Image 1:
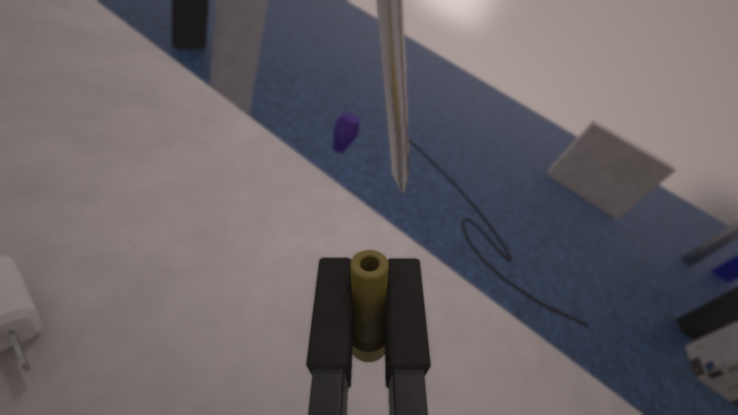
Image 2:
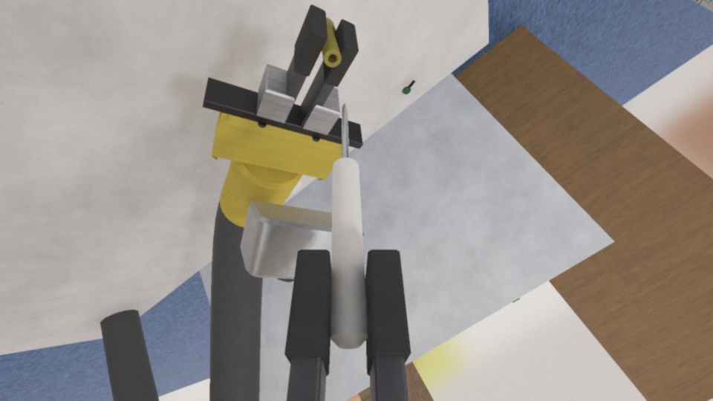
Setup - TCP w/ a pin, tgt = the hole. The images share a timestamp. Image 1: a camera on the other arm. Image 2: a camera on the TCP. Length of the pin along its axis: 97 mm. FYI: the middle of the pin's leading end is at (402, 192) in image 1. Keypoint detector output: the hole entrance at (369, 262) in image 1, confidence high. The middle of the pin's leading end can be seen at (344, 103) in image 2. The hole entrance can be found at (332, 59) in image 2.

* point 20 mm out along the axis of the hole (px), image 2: (339, 82)
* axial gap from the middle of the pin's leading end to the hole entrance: 23.6 mm
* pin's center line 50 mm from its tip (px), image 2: (346, 192)
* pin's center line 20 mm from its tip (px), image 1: (393, 54)
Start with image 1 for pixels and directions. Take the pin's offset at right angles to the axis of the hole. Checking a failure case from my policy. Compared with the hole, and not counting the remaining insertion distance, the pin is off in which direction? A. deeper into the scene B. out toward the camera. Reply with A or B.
B
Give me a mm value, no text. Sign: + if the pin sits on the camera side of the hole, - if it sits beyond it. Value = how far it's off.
6.2
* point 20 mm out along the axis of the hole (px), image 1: (370, 186)
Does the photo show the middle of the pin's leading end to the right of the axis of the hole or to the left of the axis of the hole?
right
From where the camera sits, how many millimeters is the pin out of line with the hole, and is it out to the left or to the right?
5.3 mm, to the right
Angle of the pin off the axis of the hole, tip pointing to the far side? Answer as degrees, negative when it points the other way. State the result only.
4.8
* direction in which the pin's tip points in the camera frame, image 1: [0.12, 0.72, 0.68]
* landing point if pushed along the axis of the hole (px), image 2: (336, 75)
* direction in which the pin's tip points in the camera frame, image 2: [-0.04, -0.78, 0.63]
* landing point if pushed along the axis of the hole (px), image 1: (394, 288)
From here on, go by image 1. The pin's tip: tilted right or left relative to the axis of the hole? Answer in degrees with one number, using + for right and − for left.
7.0
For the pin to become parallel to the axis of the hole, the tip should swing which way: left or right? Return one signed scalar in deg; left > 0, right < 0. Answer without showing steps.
7.0
